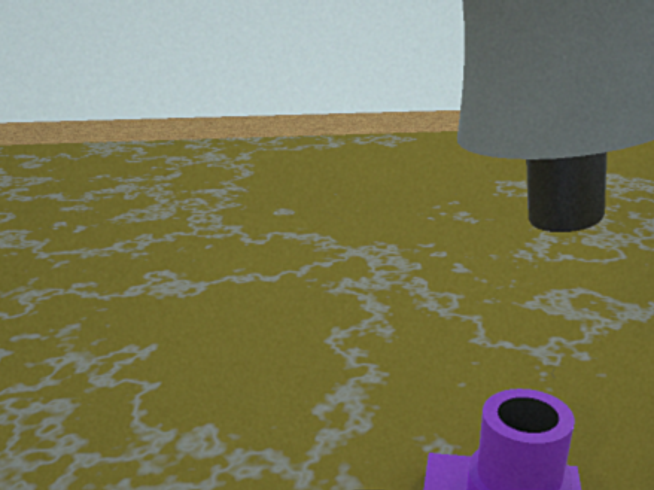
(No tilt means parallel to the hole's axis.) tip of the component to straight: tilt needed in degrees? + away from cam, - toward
-4.3°

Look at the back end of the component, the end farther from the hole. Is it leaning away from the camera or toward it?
Toward it

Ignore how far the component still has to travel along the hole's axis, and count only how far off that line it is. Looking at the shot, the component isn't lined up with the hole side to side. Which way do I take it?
Left

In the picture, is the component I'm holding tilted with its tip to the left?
No

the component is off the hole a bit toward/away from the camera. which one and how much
toward, 4.8 mm

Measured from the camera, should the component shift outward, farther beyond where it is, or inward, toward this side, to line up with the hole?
Outward
